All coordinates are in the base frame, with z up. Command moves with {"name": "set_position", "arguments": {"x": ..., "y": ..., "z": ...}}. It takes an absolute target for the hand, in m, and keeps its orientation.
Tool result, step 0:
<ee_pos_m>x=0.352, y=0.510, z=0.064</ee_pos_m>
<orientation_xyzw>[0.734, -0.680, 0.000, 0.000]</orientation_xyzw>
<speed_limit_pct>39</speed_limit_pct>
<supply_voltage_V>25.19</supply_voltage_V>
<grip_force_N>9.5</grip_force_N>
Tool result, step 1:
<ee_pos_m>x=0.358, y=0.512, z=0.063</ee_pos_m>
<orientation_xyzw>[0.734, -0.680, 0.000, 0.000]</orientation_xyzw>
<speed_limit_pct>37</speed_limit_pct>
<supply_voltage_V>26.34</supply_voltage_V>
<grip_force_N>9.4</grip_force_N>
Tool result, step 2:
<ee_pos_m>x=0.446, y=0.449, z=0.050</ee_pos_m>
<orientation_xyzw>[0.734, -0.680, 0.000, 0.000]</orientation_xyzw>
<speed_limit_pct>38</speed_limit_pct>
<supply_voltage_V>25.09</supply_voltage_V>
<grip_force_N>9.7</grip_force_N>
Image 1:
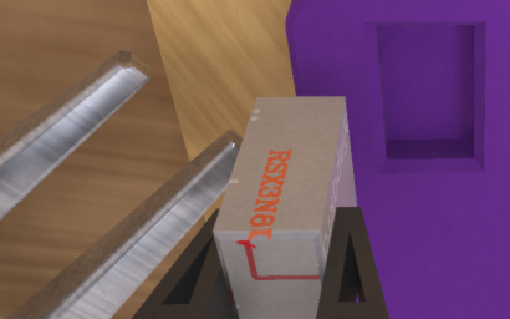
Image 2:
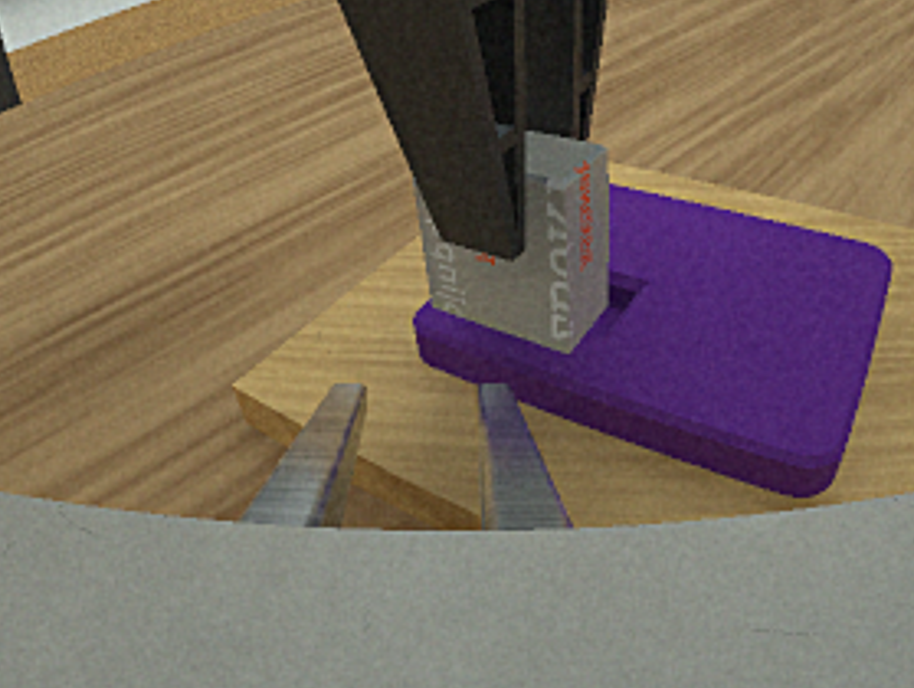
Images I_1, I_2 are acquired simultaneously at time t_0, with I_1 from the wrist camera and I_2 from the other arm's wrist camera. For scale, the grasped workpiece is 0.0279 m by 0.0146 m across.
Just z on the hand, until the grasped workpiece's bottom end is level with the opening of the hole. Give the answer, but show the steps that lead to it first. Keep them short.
Now at x=0.446, y=0.449, z=0.050
Move by x=0.000, y=0.000, z=-0.010
x: 0.446 + 0.000 = 0.446
y: 0.449 + 0.000 = 0.449
z: 0.050 - 0.010 = 0.040
Final answer: {"name": "set_position", "arguments": {"x": 0.446, "y": 0.449, "z": 0.040}}
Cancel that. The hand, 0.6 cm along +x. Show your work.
Now at x=0.446, y=0.449, z=0.050
Move by x=0.006, y=0.000, z=0.000
x: 0.446 + 0.006 = 0.452
y: 0.449 + 0.000 = 0.449
z: 0.050 + 0.000 = 0.050
Final answer: {"name": "set_position", "arguments": {"x": 0.452, "y": 0.449, "z": 0.050}}
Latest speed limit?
38%
